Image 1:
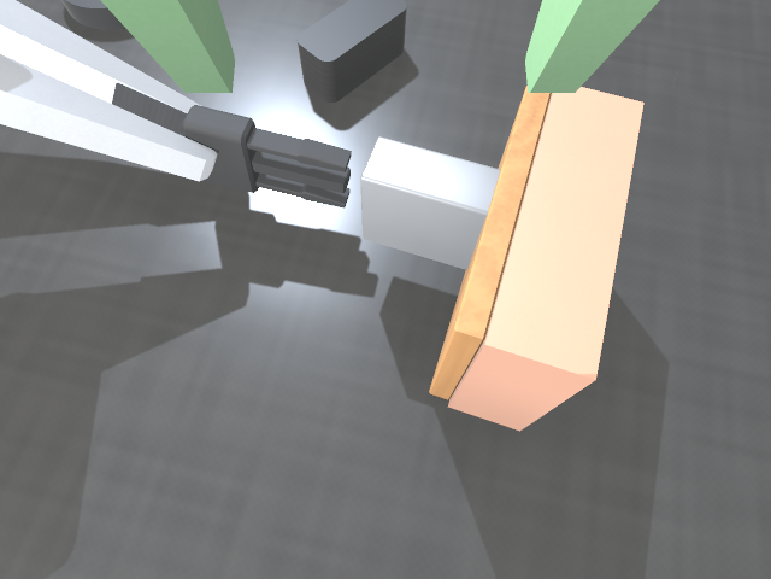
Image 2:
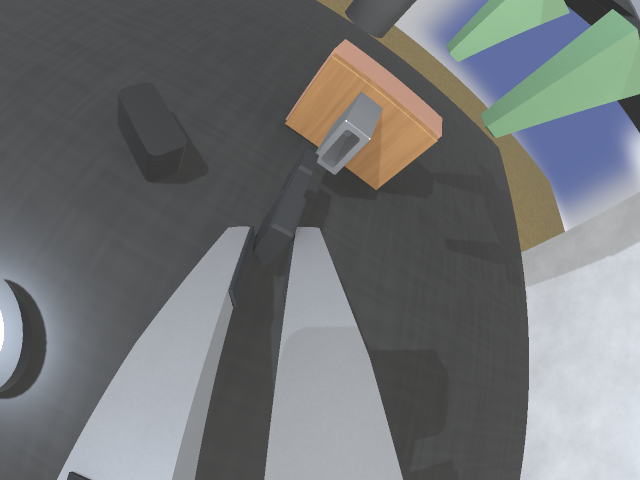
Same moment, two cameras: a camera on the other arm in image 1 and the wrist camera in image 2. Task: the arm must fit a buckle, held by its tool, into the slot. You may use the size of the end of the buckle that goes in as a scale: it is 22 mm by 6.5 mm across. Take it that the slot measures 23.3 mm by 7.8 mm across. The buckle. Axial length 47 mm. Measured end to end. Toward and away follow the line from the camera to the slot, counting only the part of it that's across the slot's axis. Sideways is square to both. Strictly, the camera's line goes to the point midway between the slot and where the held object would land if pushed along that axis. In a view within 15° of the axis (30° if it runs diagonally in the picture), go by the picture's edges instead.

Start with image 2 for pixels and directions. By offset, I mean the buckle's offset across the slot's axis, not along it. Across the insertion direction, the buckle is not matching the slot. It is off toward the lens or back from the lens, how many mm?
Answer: Back from the lens, 10 mm.
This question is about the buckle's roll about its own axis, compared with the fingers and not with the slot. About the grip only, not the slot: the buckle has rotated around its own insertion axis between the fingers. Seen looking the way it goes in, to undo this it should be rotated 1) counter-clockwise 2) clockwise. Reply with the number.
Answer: 1
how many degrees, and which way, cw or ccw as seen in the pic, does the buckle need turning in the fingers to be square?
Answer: 30° ccw
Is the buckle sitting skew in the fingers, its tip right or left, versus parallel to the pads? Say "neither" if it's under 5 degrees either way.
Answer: Right
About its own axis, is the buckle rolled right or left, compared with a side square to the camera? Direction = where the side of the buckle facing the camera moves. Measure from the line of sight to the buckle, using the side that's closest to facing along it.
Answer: Right
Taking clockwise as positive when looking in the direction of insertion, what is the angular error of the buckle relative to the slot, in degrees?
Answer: -2°
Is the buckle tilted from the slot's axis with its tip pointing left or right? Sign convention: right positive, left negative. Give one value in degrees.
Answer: -5
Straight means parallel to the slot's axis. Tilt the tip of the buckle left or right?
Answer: Right
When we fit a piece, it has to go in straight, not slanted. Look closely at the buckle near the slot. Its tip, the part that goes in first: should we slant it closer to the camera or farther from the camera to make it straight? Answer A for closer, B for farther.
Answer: A
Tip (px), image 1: (347, 180)
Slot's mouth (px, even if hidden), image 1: (369, 191)
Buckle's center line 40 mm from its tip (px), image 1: (220, 149)
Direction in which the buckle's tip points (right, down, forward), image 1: [0.97, 0.24, -0.04]
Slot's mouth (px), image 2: (339, 149)
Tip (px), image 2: (302, 165)
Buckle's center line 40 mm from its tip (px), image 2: (274, 231)
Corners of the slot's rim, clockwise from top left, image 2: (346, 128), (361, 139), (332, 168), (319, 159)
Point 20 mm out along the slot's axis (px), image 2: (326, 176)
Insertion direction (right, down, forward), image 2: [0.32, -0.75, 0.58]
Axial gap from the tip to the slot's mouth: 10 mm
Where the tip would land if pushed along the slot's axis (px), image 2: (310, 152)
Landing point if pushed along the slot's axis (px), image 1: (380, 190)
